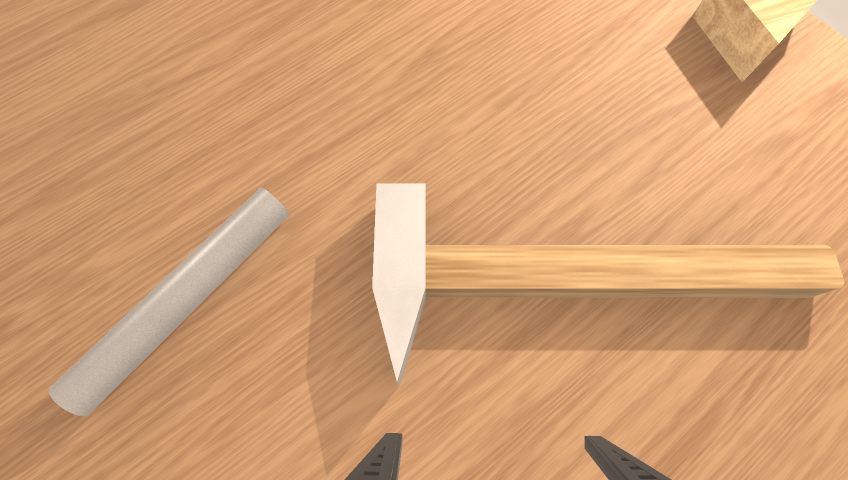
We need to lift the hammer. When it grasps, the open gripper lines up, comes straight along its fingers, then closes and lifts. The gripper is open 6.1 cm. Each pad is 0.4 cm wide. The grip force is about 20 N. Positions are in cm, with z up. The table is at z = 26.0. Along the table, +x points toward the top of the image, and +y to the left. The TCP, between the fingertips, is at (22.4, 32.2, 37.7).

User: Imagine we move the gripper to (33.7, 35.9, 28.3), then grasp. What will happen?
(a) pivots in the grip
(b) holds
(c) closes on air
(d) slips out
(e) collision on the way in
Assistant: b

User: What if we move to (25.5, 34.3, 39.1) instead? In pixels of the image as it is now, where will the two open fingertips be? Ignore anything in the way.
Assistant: (340, 340) and (524, 342)

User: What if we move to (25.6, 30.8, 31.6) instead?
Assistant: (439, 362) and (566, 363)
